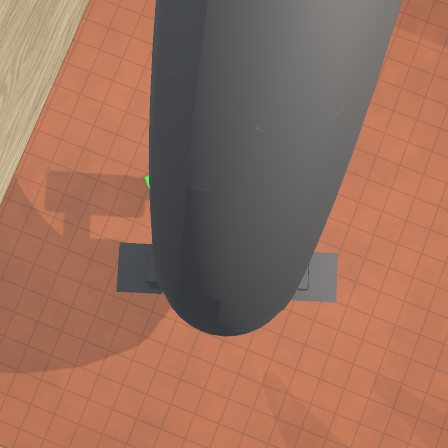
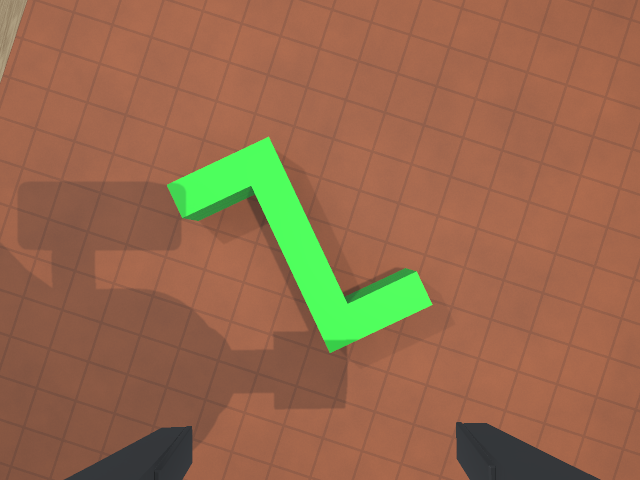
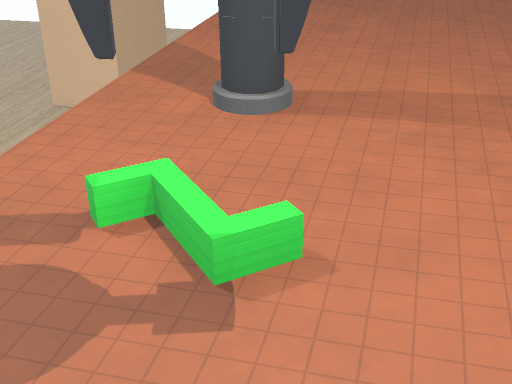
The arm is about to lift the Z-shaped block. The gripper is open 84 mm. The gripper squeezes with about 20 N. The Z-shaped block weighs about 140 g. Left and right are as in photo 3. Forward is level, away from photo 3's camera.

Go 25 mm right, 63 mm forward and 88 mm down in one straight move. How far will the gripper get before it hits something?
All the way
